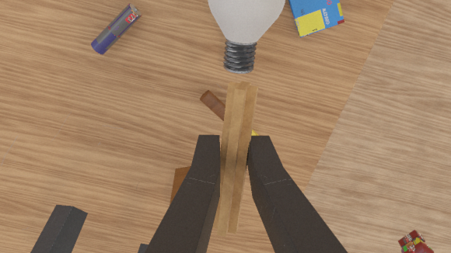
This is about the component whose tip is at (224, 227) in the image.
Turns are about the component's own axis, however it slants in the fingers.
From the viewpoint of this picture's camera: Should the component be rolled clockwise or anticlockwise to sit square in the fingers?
Anticlockwise
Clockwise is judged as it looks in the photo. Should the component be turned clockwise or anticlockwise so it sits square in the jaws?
Anticlockwise
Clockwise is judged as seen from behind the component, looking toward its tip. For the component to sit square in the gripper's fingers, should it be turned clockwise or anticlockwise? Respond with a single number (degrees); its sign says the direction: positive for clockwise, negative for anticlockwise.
-17
